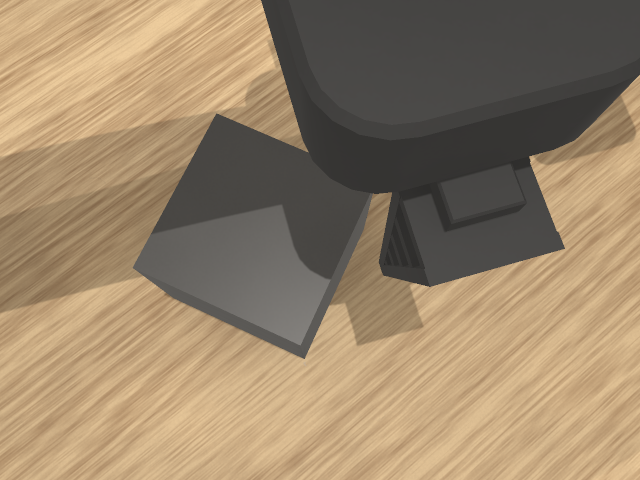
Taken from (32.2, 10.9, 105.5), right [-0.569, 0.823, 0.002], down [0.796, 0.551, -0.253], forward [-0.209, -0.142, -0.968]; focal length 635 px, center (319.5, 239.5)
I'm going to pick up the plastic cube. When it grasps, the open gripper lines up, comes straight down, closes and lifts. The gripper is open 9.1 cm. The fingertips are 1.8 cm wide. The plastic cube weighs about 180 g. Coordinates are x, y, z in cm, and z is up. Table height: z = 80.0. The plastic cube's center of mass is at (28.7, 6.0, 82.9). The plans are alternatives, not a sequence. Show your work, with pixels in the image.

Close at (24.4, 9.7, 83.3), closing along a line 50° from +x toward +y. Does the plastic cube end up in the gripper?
Open fingertips: (377, 96) and (454, 324)
Their height above the table: 3.3 cm
Way in: clear.
Between the pads: nothing. They close 0.7 cm to the side of it.
Answer: No

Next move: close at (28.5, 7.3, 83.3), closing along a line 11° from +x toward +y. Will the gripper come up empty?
Open fingertips: (242, 377) and (344, 150)
Their height above the table: 3.3 cm
Way in: clear.
The fingers overlap it by 2.6 cm from their tips.
Width at the pads: 5.8 cm
Once gripped, the pads press on it head-on.
Weight: about 180 g
Center of mass: (264, 245), 1.3 cm horizontally from the middle of where it's gripped
The pads can hold that.
Answer: No
